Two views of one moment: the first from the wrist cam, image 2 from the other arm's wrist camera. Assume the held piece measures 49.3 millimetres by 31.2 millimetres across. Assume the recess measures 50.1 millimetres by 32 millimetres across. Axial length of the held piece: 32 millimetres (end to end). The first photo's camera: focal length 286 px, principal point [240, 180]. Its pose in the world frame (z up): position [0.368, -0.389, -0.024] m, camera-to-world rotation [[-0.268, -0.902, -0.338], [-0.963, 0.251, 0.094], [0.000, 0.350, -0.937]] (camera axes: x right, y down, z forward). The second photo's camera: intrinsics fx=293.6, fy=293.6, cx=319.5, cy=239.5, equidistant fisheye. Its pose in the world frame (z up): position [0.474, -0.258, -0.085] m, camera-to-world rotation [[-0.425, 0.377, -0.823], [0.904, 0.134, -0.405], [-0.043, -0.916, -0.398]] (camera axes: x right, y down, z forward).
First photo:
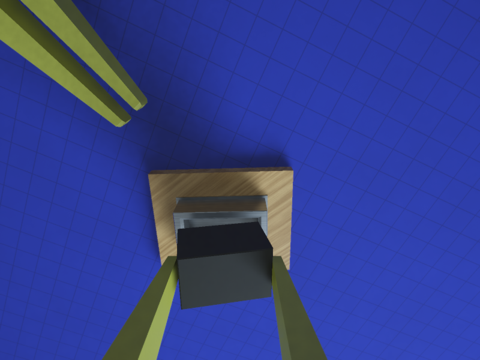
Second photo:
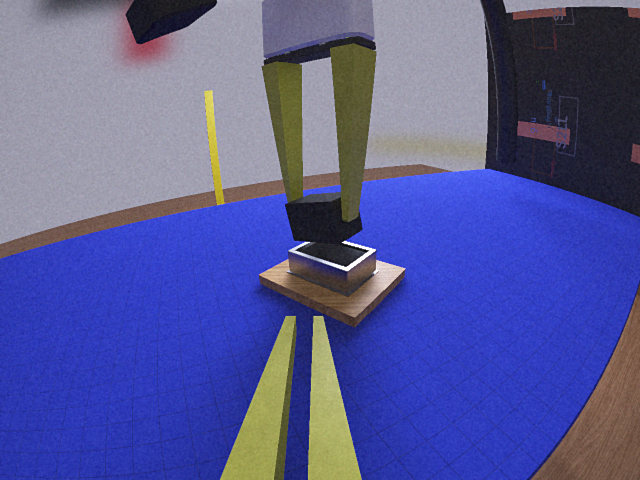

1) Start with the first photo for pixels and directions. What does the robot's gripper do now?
Swing the held piece's tail end 10.6° to the left and 3.7° further from the camera, pivoting on its leading end. Move the held piece 1.0 mm to the right and 5.3 mm further from the camera. Then push it straight in.
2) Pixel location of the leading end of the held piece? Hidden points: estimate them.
[219, 247]
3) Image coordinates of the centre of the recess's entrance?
[221, 240]
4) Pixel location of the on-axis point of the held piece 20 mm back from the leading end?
[223, 265]
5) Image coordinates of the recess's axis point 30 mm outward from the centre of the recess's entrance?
[218, 269]
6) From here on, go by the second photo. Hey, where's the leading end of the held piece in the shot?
[327, 235]
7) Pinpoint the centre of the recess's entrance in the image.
[331, 250]
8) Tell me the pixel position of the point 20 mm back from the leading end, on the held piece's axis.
[322, 212]
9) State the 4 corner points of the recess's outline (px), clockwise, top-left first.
[297, 250], [320, 237], [367, 250], [345, 265]
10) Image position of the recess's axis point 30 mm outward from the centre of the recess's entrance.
[330, 216]
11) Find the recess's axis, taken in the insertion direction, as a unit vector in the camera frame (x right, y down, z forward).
[0.04, 0.92, 0.40]
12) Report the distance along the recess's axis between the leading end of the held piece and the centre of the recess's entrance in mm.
15.4 mm
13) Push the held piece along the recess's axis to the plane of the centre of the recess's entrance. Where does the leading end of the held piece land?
[328, 252]
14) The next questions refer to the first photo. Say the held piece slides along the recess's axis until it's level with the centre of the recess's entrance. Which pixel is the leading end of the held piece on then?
[221, 234]
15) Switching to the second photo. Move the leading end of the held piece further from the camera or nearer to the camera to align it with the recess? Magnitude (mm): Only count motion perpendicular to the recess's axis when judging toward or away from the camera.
4.3 mm further
